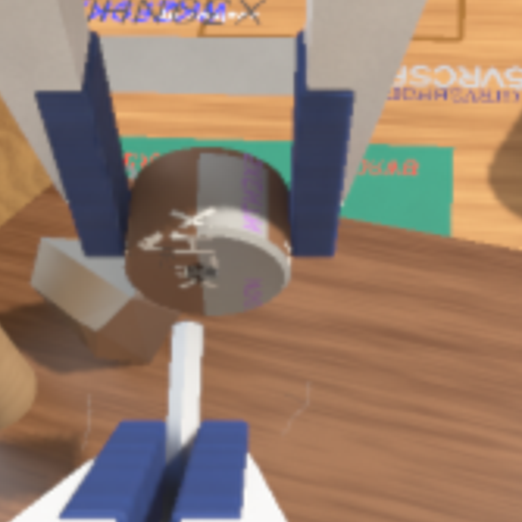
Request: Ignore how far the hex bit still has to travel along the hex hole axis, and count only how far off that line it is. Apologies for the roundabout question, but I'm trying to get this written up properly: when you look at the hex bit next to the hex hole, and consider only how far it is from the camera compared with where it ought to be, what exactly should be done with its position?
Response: Move it closer to the camera

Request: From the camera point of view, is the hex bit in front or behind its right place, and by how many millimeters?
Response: Behind, 3 mm

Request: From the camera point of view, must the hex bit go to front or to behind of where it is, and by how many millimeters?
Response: To front, 3 mm

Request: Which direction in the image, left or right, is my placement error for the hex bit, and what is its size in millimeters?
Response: Left, 2 mm

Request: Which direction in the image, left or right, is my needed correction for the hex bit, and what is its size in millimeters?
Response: Right, 2 mm
